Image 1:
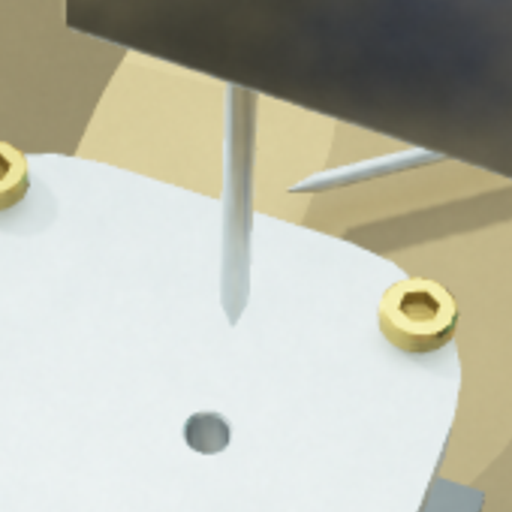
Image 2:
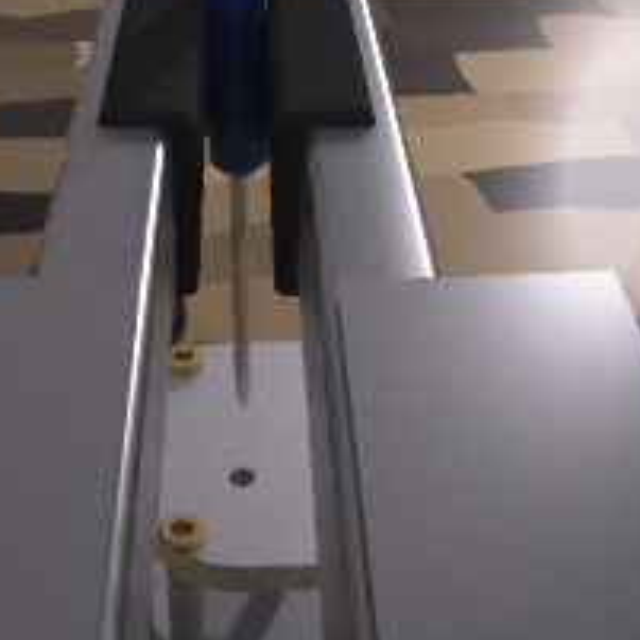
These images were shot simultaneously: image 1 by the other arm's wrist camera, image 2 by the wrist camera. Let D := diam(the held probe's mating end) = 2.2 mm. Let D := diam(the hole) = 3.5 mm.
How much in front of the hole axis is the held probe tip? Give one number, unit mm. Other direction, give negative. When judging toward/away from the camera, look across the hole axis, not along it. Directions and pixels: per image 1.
0
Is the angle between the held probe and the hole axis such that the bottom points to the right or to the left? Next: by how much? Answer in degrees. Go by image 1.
Right, 1.7°
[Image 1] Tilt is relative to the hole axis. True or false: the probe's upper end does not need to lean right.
false
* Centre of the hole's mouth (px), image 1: (208, 432)
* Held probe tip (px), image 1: (233, 325)
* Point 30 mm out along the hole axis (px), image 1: (228, 180)
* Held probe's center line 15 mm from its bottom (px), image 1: (238, 193)
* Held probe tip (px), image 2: (243, 410)
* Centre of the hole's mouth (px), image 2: (241, 476)
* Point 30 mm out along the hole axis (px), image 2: (242, 314)
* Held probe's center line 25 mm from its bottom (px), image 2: (240, 258)
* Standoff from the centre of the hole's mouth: 14 mm
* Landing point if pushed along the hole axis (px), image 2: (243, 482)
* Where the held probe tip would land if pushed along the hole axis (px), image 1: (223, 435)
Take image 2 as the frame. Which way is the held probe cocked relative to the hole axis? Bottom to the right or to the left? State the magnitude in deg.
Right, 1.1°
